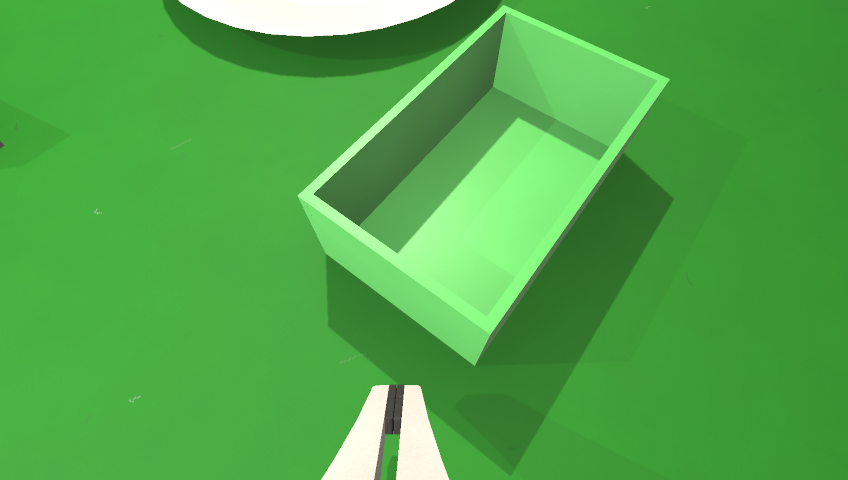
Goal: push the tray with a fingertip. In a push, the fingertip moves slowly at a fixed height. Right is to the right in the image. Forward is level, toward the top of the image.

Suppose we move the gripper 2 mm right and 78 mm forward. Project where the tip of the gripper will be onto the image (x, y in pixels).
(406, 198)

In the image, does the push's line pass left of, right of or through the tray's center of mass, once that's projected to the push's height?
Left of it

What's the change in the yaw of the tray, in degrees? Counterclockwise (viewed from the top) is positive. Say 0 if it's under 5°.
-16
